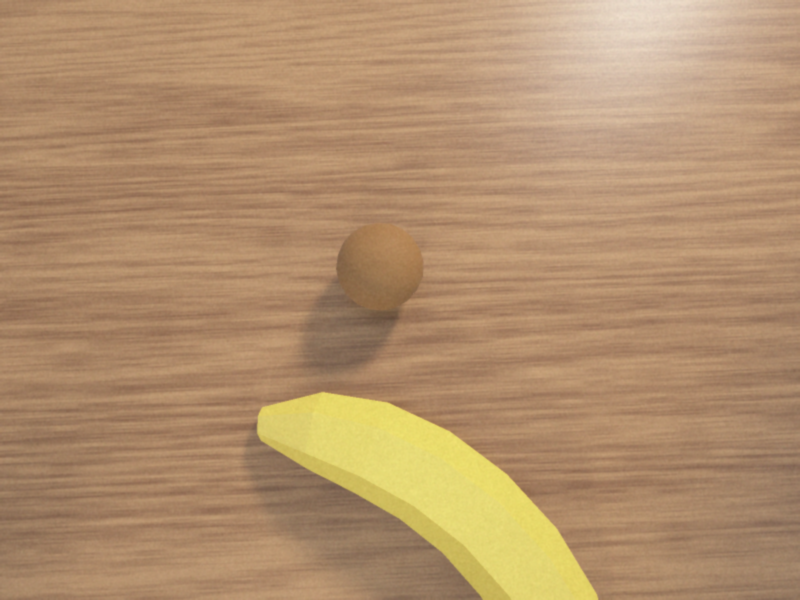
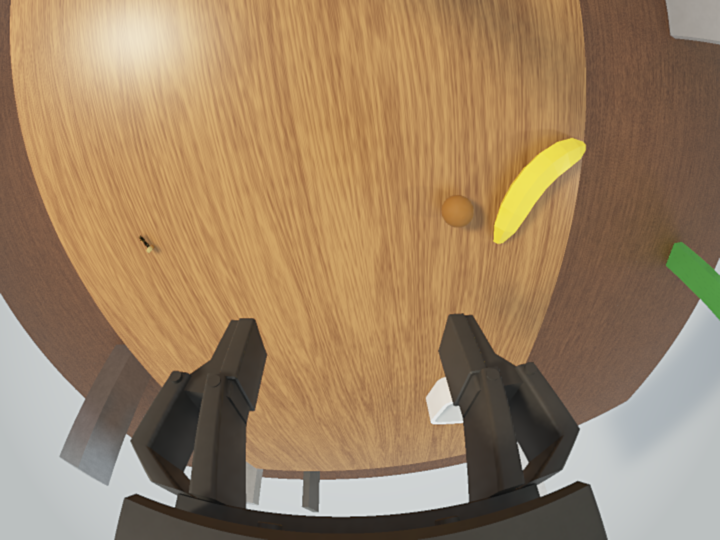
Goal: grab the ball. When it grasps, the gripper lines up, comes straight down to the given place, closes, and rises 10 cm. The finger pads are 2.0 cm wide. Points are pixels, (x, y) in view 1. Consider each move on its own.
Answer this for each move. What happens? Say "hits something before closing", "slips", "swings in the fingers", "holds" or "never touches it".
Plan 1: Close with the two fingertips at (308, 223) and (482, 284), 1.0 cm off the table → holds
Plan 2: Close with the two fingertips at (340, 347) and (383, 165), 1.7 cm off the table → holds
